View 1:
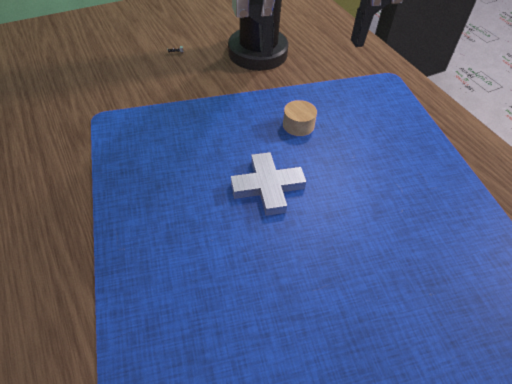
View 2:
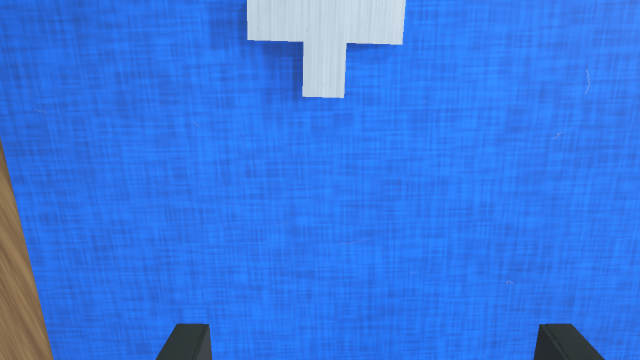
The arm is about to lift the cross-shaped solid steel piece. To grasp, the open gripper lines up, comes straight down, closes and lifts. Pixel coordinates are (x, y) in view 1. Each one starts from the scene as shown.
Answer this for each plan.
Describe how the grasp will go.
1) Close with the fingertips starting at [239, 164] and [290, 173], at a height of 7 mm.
A finger hits the cross-shaped solid steel piece on the way in.
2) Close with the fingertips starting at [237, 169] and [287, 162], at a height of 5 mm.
It's held firmly, and lifts cleanly.
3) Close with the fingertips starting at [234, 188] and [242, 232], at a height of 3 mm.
A finger hits the cross-shaped solid steel piece on the way in.
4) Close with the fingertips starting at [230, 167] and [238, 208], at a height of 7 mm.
It's held firmly, and lifts cleanly.
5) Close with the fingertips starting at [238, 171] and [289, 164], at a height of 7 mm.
It's held firmly, and lifts cleanly.
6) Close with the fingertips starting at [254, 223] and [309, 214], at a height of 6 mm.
The fingers miss it, and close on air.
